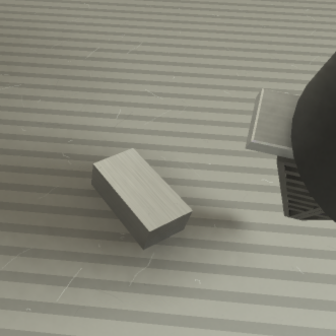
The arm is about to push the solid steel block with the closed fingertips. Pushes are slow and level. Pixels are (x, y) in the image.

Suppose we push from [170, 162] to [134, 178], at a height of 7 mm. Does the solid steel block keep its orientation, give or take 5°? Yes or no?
No
